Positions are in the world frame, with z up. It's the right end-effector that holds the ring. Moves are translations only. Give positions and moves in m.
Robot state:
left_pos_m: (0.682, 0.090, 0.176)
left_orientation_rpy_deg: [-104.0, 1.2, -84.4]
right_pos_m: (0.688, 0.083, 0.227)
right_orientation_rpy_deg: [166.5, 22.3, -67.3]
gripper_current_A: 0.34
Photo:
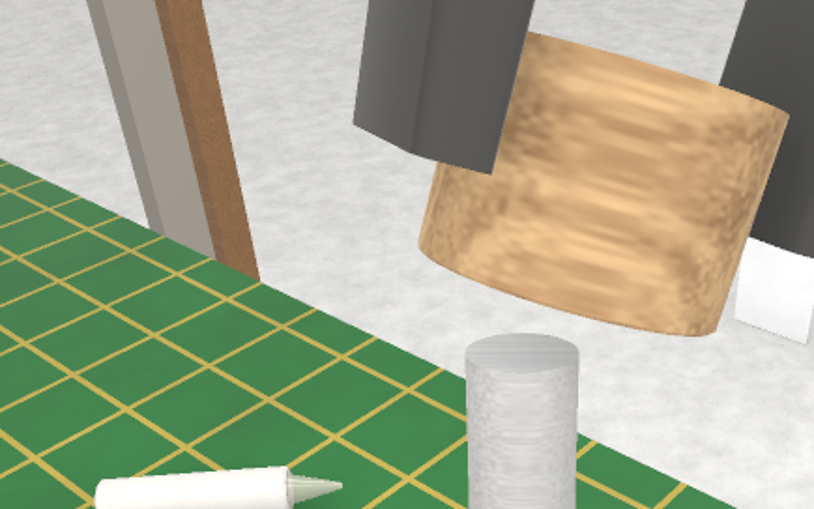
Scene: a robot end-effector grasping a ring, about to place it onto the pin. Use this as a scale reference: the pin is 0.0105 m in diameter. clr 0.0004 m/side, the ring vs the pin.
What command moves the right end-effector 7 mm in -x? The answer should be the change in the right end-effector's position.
(-0.007, 0.000, 0.000)
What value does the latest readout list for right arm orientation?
[166.5, 22.3, -67.3]
